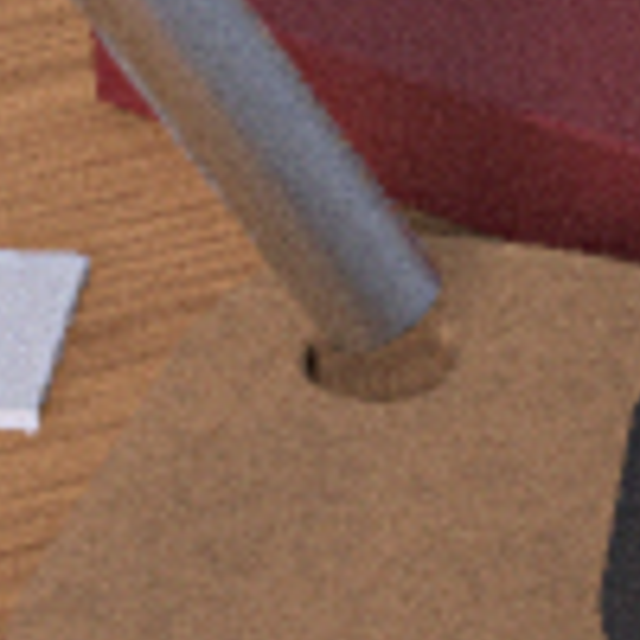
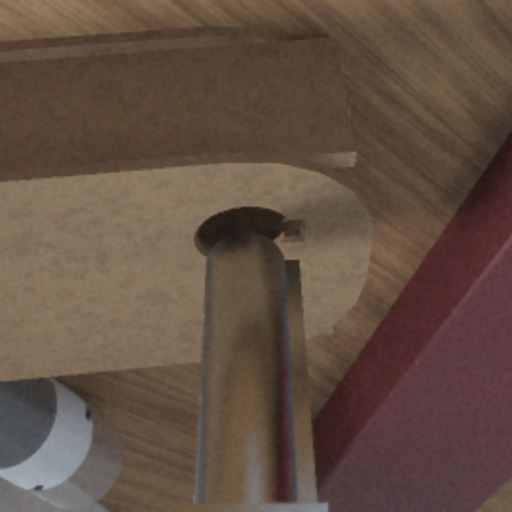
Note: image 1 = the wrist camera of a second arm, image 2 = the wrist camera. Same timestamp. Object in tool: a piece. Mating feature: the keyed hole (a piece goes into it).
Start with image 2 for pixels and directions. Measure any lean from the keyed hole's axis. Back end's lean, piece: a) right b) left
b

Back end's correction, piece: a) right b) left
a

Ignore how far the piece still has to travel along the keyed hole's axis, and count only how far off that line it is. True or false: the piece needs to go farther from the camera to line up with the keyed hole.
False

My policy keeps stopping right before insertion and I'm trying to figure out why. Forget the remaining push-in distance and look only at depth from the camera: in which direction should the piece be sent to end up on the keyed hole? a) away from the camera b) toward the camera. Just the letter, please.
b

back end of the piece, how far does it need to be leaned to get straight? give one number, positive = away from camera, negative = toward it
+30.4°

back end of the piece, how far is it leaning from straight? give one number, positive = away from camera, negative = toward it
-30.4°
